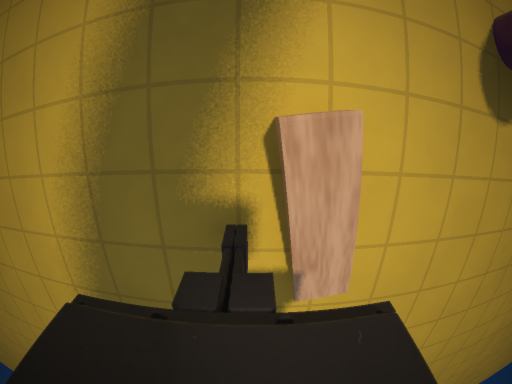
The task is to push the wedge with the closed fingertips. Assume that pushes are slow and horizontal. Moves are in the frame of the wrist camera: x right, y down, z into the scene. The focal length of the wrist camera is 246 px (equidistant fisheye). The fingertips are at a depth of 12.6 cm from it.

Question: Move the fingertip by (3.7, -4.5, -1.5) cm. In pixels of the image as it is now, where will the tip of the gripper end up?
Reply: (315, 151)

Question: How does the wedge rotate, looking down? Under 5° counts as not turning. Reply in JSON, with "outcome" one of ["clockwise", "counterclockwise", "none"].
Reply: {"outcome": "clockwise"}

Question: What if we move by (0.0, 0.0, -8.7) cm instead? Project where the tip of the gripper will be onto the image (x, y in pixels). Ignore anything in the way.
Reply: (203, 336)

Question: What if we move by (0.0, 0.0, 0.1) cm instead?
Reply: (237, 242)

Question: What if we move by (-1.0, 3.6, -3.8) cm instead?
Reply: (208, 341)
